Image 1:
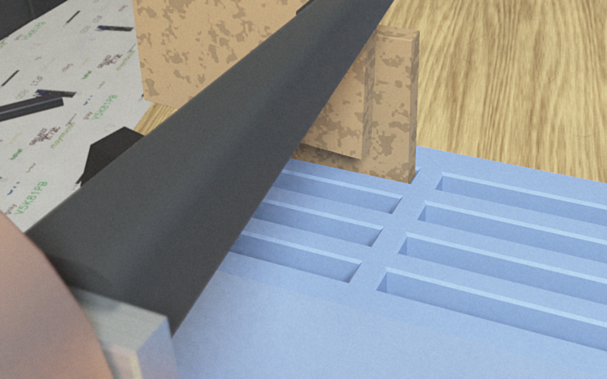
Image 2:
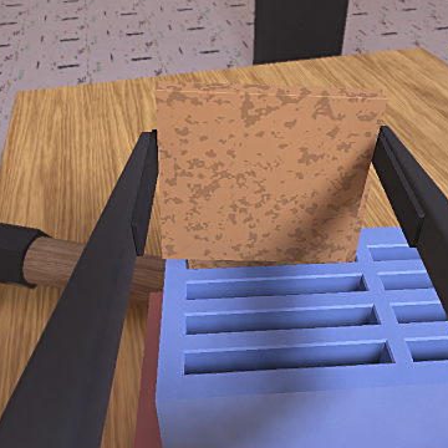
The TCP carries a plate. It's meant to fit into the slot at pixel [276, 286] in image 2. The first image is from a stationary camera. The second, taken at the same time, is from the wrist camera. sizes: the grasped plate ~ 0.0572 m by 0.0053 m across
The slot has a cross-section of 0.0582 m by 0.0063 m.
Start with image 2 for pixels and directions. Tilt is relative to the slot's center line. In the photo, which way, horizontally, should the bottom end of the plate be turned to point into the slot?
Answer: Right

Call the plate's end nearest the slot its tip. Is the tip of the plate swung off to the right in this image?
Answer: No.

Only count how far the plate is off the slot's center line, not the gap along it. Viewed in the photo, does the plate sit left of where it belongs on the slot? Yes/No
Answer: Yes

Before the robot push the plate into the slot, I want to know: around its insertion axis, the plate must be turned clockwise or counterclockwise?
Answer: Counterclockwise

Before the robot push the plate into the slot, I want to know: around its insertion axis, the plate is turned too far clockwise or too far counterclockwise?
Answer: Too far clockwise

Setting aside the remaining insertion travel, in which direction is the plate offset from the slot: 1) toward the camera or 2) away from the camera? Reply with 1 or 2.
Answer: 2
